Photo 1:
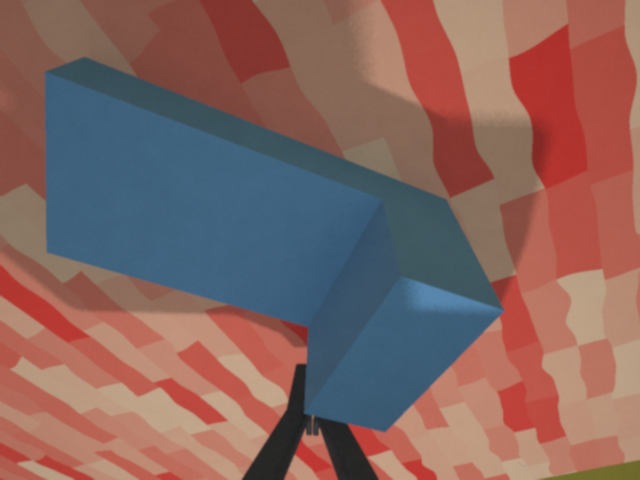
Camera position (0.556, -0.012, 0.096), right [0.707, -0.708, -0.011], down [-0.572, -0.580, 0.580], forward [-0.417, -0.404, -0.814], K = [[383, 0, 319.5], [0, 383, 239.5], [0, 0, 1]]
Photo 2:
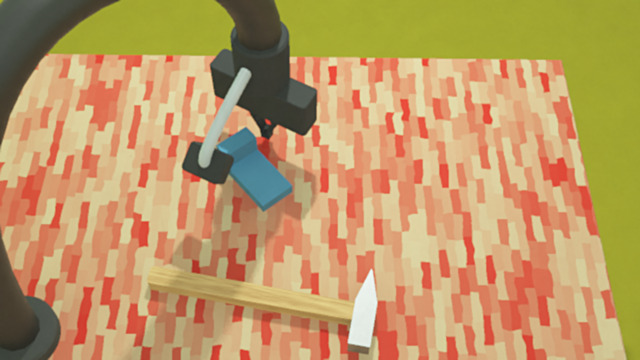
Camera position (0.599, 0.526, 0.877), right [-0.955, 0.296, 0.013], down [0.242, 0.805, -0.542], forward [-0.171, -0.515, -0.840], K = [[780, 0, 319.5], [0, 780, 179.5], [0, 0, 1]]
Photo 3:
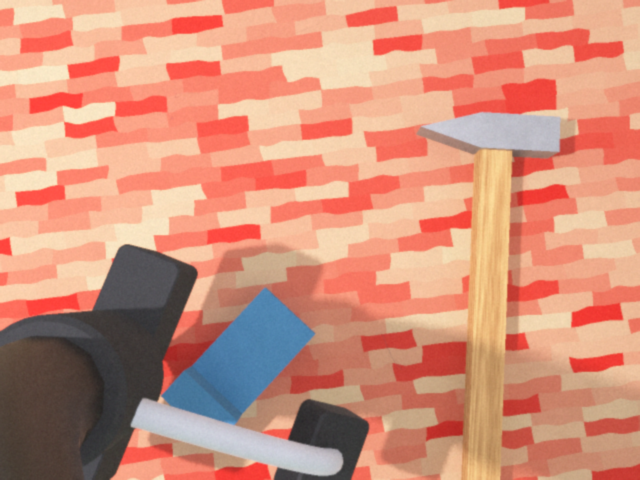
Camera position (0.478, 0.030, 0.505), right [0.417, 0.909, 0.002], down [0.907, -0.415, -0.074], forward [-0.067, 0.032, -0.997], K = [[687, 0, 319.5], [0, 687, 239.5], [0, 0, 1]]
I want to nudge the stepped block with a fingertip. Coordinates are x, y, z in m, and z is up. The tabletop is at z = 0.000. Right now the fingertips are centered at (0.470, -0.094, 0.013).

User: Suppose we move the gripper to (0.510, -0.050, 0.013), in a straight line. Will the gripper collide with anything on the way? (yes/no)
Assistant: yes
